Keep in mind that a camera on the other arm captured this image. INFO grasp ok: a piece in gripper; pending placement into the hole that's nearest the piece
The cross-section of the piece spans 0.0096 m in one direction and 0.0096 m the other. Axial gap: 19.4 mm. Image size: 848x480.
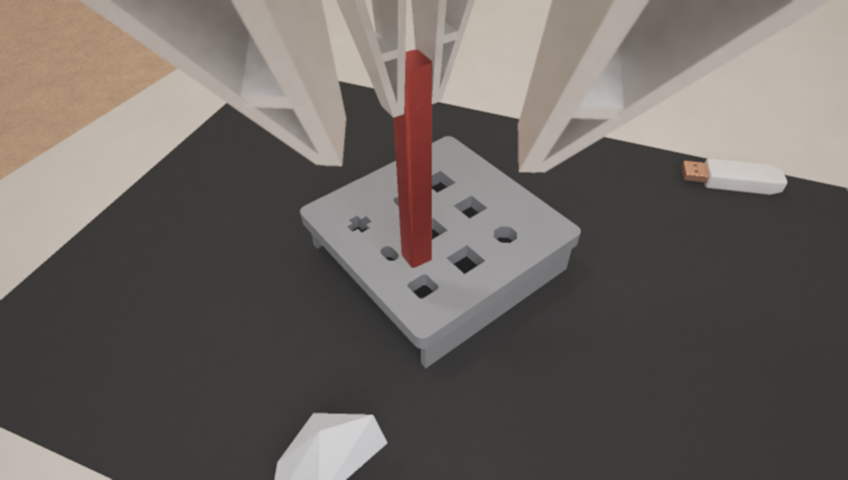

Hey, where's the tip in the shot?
(416, 256)

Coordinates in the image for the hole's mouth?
(422, 286)

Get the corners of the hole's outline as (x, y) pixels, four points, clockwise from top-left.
(405, 284), (425, 272), (440, 287), (420, 300)

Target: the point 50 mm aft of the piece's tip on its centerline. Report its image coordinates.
(413, 153)

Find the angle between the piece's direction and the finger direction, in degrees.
0.4 degrees

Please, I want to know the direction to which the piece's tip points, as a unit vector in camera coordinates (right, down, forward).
[0.00, 0.69, 0.72]

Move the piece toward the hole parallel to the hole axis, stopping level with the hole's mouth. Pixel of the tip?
(417, 287)

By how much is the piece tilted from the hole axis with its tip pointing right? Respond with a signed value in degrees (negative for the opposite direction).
-0.3

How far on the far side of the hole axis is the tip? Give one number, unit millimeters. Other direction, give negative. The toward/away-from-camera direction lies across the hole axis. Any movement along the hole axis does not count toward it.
-1

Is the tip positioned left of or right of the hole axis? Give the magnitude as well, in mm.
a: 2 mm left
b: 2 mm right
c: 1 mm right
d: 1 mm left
a

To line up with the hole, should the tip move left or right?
Right

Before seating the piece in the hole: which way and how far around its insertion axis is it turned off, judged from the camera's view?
clockwise 7.1°

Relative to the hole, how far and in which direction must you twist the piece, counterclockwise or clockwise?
Twist it 7.1° counterclockwise.
